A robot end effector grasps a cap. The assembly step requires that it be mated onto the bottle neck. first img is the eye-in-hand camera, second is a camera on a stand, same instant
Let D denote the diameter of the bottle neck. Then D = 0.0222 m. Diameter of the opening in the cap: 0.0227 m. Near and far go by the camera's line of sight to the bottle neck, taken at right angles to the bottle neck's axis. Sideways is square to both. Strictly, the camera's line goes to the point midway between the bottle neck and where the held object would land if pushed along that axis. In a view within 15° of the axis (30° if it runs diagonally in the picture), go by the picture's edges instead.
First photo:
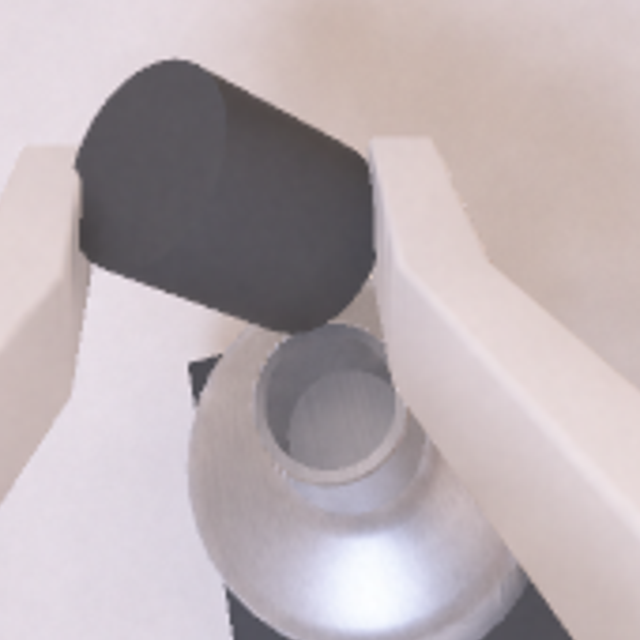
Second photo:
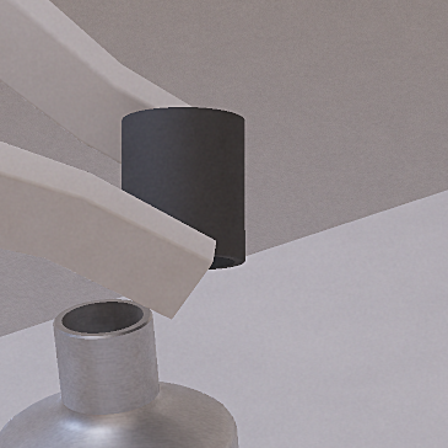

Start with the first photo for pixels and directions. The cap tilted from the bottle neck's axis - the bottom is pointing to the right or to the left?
Right

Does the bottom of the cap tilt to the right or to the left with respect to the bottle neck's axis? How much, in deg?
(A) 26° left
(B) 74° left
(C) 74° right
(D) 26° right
D

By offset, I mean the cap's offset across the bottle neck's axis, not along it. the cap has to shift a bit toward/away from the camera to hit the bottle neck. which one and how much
toward, 17.4 mm

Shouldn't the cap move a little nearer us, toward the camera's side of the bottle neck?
Yes
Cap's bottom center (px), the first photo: [306, 235]
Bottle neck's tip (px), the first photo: [329, 400]
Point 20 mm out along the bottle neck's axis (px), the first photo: [303, 357]
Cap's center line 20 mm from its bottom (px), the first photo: [207, 190]
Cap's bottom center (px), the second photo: [183, 262]
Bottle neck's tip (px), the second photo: [102, 317]
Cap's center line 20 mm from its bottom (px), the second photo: [183, 171]
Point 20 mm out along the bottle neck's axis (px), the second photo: [93, 231]
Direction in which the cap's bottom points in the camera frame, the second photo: [0.00, 0.99, -0.10]
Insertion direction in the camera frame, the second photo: [0.07, 0.92, 0.38]
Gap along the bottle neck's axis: 12.3 mm
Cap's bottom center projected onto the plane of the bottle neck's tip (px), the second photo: [187, 314]
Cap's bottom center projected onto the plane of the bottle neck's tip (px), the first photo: [321, 266]
